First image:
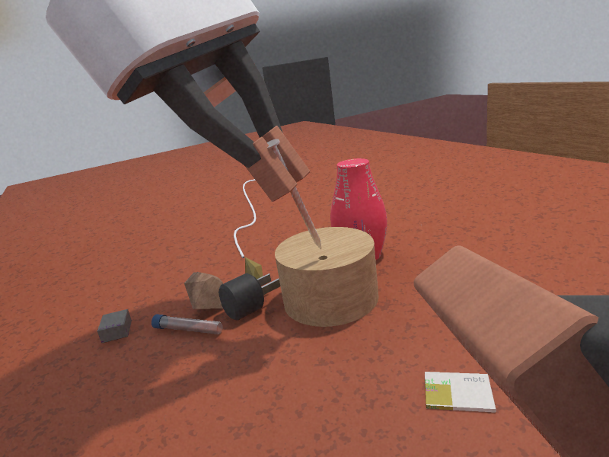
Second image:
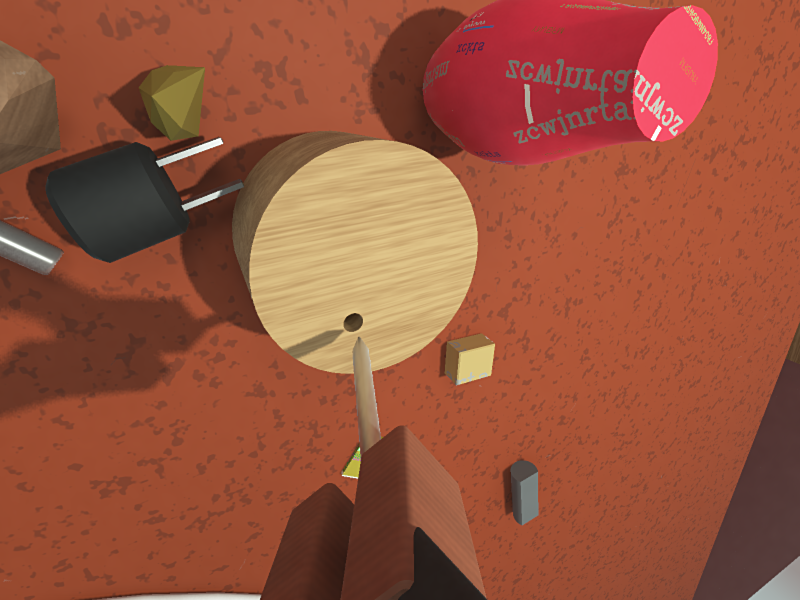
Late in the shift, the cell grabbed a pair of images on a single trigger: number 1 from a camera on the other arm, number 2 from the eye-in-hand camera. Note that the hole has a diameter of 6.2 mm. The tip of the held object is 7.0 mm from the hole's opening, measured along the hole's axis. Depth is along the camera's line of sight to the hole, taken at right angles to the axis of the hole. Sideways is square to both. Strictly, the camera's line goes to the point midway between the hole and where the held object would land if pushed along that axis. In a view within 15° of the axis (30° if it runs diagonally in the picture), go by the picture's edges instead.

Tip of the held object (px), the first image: [321, 249]
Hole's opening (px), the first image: [322, 257]
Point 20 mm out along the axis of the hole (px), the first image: [319, 230]
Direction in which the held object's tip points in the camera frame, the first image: [0.38, 0.78, 0.50]
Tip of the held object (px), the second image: [359, 337]
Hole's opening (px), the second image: [353, 322]
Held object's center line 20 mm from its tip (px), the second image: [364, 383]
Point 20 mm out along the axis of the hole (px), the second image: [379, 355]
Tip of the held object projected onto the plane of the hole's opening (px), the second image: [350, 326]
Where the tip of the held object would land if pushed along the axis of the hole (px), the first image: [322, 258]
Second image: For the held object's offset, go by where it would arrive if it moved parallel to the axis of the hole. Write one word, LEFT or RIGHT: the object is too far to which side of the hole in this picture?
LEFT
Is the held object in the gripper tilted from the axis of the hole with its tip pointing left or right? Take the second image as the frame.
Right
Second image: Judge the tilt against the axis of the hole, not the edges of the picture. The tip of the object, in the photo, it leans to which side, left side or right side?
right
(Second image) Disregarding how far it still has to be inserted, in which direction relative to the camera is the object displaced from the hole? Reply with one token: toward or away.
away
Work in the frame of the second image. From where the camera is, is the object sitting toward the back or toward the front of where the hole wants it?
back
